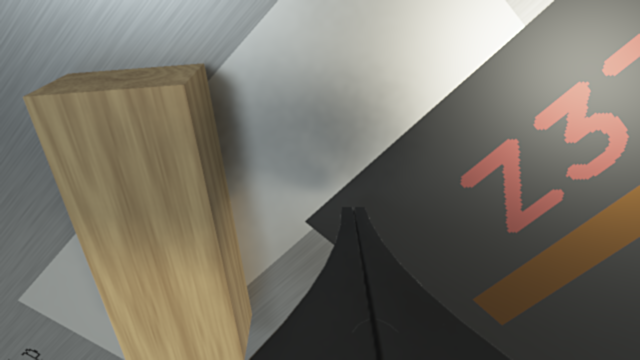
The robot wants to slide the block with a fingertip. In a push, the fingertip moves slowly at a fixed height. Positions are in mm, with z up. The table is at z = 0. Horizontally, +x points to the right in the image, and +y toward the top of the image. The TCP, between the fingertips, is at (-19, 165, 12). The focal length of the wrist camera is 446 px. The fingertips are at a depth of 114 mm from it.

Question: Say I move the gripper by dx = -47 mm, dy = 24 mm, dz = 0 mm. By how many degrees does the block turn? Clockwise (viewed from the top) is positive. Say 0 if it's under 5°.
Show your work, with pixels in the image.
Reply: The push goes from (352, 214) to (151, 126).
In the image, it goes mostly left.
The center of mass is at (163, 230). Projected to the push's height, it's at (160, 235).
The push's line passes above the center of mass.
Pushing left, above the center of mass, turns it counterclockwise.
Answer: -18

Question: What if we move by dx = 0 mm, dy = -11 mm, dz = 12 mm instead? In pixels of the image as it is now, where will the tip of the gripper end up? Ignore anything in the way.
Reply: (354, 279)

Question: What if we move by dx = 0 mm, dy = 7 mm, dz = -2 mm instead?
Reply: (352, 185)
